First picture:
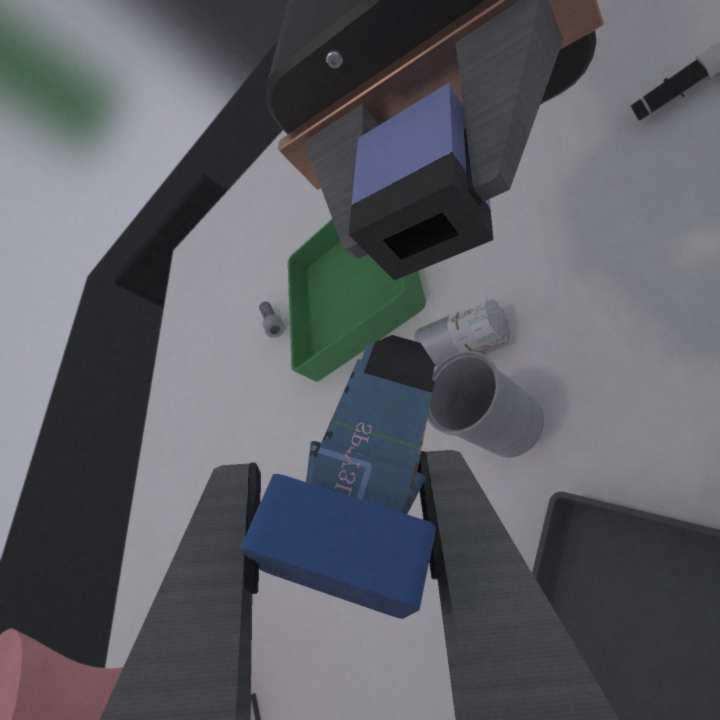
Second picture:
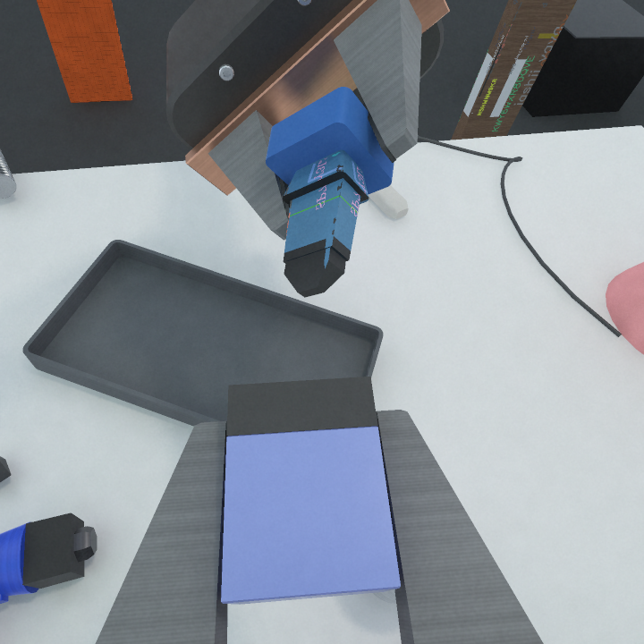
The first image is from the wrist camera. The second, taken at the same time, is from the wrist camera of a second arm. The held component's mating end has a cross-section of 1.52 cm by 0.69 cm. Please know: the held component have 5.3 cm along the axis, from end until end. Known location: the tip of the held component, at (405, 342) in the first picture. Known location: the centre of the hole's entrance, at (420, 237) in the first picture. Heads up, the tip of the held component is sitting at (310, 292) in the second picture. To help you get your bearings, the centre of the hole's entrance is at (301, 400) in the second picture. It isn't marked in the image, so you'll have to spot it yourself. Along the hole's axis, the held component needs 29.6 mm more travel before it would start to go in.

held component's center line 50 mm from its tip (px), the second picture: (332, 147)

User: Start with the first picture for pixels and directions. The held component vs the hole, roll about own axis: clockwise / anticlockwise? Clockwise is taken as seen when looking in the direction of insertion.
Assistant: clockwise

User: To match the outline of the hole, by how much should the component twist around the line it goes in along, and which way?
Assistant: Anticlockwise, 39°.
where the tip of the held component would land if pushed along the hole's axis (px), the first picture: (407, 244)
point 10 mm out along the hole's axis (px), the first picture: (420, 268)
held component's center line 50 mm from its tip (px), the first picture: (334, 570)

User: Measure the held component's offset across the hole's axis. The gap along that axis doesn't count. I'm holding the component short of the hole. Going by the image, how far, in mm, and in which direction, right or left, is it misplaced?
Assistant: 3 mm, left

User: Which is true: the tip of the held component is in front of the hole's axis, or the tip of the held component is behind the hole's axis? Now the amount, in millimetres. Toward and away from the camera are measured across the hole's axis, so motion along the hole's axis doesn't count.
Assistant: behind, 2 mm

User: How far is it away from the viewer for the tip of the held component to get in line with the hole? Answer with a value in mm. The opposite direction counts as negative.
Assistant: -2
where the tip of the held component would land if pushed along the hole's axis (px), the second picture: (318, 399)
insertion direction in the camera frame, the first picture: [0.06, -0.86, 0.51]

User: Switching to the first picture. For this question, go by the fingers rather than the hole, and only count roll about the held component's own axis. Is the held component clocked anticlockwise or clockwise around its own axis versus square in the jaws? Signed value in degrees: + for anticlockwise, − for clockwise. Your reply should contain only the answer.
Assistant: -1

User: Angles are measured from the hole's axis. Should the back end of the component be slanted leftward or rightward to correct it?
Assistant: It should be slanted rightward.

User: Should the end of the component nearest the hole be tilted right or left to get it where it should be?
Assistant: left
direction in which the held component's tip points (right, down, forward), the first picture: [0.29, -0.83, 0.48]
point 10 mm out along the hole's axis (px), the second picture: (299, 360)
